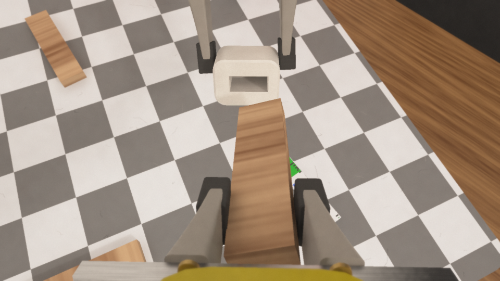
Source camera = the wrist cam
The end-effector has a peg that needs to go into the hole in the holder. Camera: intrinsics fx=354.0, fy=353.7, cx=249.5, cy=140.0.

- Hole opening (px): (248, 84)
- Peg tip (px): (261, 110)
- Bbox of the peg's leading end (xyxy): [239, 97, 284, 122]
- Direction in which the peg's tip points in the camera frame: [0.03, -0.57, 0.82]
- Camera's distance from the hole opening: 21.1 cm
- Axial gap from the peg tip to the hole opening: 27.4 mm
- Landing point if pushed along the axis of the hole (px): (261, 87)
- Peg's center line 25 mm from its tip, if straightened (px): (262, 137)
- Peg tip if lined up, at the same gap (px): (247, 107)
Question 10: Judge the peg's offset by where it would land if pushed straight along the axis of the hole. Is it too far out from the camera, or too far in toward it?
Too far out from the camera, 1.7 mm.
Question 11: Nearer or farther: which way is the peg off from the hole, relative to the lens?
Farther
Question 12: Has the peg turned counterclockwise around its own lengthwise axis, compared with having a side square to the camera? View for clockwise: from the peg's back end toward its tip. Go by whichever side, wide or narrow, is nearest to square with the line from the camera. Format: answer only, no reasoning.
Yes
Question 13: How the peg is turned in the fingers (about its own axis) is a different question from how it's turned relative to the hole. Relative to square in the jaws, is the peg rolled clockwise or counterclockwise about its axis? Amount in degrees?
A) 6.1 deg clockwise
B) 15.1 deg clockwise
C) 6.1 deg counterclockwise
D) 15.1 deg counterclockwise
D
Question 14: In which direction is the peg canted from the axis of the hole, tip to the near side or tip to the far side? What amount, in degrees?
0.0 deg
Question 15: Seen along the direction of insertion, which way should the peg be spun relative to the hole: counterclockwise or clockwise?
It should be spun clockwise.
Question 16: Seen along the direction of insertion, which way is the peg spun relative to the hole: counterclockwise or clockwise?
It's spun counterclockwise.
